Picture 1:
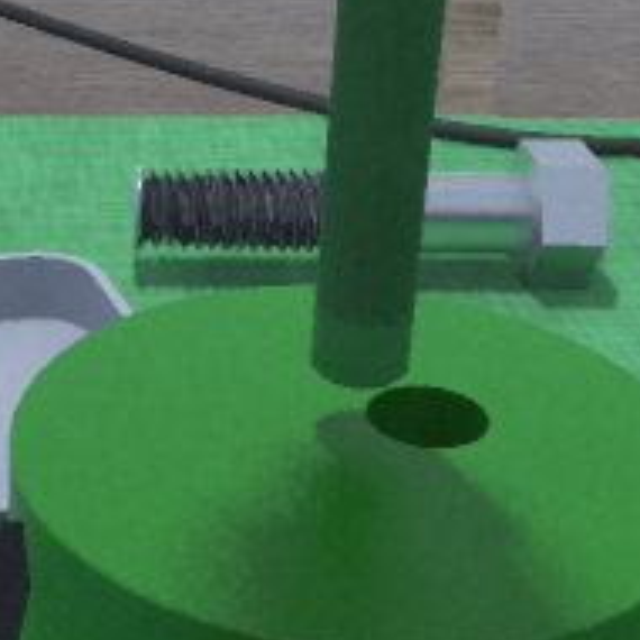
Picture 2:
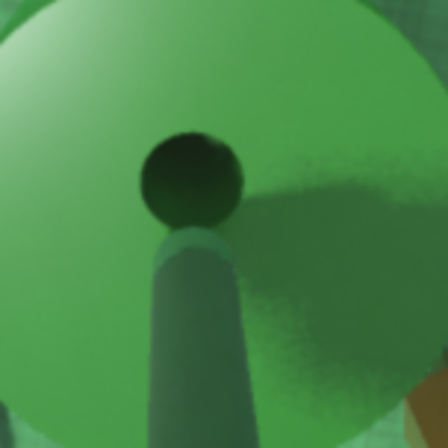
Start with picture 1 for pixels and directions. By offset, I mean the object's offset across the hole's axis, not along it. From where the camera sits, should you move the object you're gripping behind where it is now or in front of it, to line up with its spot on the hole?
Behind
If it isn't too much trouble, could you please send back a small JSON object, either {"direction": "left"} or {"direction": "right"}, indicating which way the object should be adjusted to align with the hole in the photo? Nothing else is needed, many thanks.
{"direction": "right"}
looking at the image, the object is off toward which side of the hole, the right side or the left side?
the left side
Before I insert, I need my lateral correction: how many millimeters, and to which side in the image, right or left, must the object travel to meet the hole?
10 mm, right
